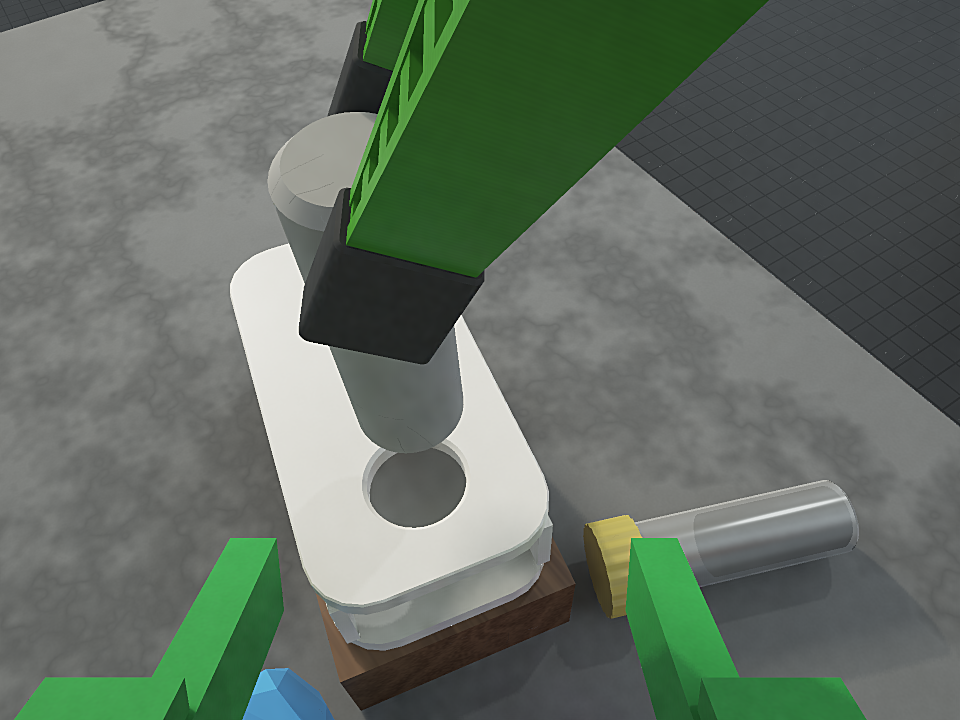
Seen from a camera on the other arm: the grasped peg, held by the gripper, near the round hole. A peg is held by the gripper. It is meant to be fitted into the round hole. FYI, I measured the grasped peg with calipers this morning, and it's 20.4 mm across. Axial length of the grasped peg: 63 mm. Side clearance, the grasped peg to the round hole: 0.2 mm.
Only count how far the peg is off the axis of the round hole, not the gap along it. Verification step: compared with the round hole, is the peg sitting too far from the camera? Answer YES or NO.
YES
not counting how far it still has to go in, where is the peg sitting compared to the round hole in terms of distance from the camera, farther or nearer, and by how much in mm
farther, 4.5 mm
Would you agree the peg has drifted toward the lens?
No
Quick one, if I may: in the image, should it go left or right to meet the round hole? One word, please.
left
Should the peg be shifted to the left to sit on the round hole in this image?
Yes
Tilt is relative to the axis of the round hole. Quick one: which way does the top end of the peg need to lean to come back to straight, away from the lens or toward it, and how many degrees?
Away from the lens, 4°
